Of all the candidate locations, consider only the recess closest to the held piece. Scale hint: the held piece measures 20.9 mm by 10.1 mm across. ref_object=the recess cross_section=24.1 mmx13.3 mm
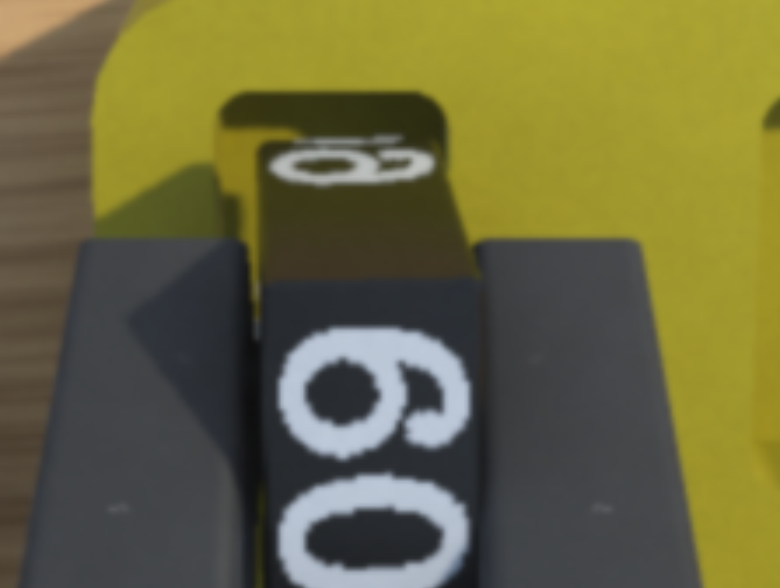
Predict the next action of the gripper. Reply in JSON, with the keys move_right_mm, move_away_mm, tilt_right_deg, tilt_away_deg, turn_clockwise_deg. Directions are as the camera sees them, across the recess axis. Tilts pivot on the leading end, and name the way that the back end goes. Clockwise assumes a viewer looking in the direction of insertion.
{"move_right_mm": -0.9, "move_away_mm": -0.1, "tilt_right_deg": -3, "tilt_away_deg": 0, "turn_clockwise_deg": 0}
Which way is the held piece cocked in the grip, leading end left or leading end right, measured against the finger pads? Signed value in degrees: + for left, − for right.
3
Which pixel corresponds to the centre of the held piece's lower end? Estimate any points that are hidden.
(347, 318)
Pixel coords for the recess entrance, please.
(331, 294)
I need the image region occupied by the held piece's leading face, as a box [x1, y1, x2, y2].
[255, 136, 438, 495]
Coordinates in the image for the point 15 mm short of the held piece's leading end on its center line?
(363, 427)
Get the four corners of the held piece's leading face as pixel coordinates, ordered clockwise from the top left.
(255, 139), (438, 136), (436, 490), (258, 495)
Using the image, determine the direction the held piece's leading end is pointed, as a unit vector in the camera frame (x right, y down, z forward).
[-0.06, -0.19, 0.98]
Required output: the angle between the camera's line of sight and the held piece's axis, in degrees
21
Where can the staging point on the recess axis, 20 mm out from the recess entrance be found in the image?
(326, 434)
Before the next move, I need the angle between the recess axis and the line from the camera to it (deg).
20
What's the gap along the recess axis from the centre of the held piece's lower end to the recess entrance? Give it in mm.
4 mm
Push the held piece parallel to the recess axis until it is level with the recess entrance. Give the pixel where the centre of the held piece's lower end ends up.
(347, 296)
